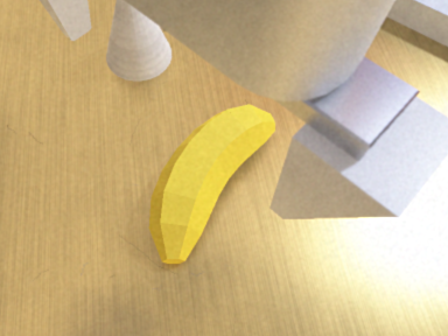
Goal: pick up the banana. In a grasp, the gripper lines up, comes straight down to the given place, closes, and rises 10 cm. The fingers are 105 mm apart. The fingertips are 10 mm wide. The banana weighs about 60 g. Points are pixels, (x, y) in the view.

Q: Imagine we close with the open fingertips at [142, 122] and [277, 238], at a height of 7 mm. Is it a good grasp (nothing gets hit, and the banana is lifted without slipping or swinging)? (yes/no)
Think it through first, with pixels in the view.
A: Way in: clear.
The fingers overlap it by 23 mm from their tips.
Width at the pads: 37 mm
Once gripped, the pads press on it about 10° from head-on.
Weight: about 60 g
Center of mass: [207, 167], 3 mm horizontally from the middle of where it's gripped
The pads can hold that.
Answer: yes
